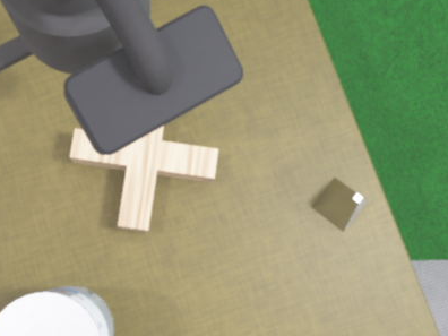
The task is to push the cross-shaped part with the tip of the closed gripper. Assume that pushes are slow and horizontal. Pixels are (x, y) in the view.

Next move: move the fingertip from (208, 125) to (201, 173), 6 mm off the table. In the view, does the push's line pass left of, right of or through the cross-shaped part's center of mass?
Right of it

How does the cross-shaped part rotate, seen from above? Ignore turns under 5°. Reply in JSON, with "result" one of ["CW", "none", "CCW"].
{"result": "CW"}
